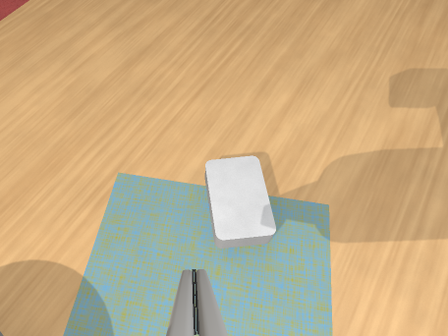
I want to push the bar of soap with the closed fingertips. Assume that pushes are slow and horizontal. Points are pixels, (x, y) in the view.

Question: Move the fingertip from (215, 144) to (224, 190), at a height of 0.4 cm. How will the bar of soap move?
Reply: It slides, and turns counterclockwise by about 15° (seen from above).
